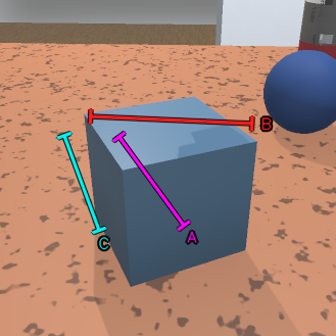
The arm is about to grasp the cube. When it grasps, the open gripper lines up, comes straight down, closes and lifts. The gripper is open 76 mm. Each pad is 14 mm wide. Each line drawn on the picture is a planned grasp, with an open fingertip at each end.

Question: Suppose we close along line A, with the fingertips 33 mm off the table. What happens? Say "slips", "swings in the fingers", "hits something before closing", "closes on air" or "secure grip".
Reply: secure grip
